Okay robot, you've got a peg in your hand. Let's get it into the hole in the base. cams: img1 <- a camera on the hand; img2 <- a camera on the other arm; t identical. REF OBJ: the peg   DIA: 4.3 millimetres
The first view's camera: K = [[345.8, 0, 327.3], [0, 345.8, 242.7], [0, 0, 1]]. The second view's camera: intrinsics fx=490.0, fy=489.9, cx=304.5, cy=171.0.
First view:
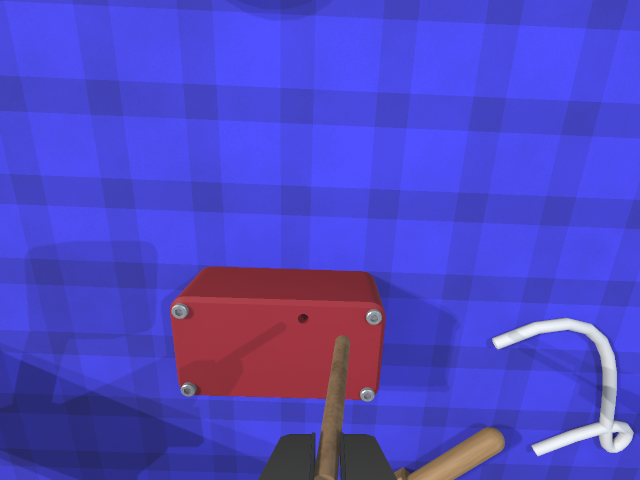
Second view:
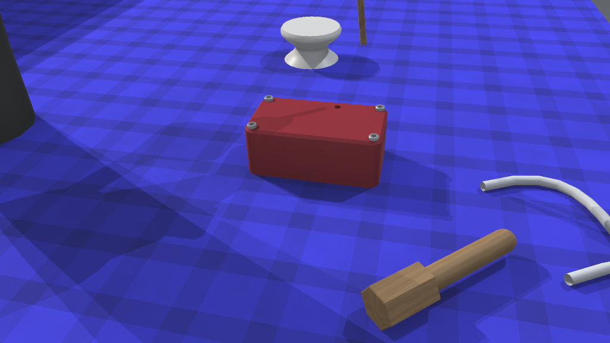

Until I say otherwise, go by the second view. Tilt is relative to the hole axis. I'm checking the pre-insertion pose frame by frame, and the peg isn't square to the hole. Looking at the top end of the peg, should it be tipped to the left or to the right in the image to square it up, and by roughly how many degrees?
To the right, about 7°
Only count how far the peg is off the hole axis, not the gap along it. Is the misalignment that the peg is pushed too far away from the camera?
Yes
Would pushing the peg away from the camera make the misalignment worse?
Yes
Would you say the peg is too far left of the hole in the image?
No
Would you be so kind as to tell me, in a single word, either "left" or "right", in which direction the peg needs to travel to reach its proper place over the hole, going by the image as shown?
left
